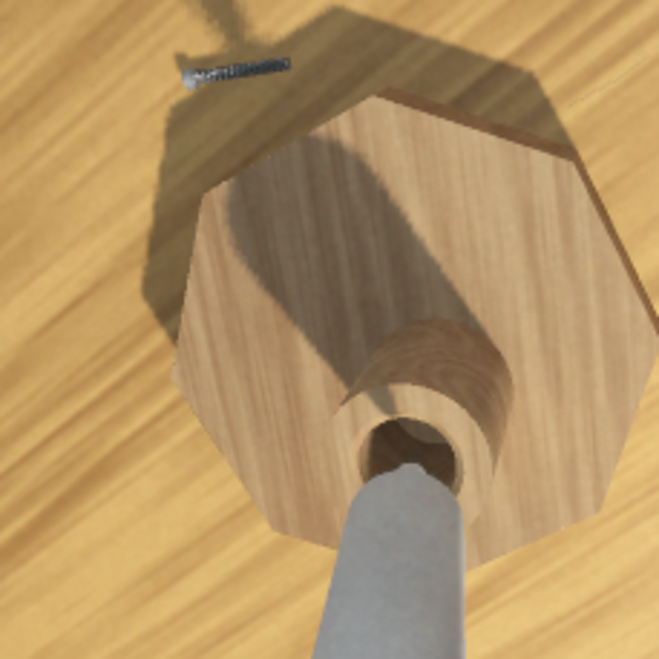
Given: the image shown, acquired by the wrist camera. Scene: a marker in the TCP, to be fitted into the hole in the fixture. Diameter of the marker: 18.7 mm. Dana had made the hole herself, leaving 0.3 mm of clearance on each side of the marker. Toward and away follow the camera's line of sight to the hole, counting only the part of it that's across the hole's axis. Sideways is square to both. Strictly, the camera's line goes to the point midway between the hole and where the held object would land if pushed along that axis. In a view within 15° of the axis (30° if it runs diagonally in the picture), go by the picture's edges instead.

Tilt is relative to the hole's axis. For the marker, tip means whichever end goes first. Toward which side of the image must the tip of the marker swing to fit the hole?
Right
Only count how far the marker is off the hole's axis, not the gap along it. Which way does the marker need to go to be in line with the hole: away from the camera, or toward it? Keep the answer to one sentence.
It needs to go away from the camera.
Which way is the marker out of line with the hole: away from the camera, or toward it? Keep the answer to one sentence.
It is out of line toward the camera.
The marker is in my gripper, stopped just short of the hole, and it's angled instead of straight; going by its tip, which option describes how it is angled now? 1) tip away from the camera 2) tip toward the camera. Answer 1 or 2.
1
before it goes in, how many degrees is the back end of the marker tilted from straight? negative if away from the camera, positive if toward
+7°
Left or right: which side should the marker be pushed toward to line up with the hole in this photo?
left
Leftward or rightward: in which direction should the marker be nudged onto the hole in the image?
Leftward
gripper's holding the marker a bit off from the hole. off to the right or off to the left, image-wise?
to the right
